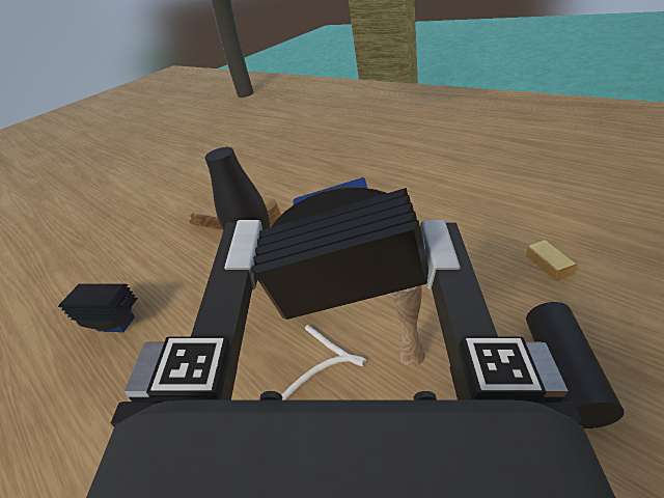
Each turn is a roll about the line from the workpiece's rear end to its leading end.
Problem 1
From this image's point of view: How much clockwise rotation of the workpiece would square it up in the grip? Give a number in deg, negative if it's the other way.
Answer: 18
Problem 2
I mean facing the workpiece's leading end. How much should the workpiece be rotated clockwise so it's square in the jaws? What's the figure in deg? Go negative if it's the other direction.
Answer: -18
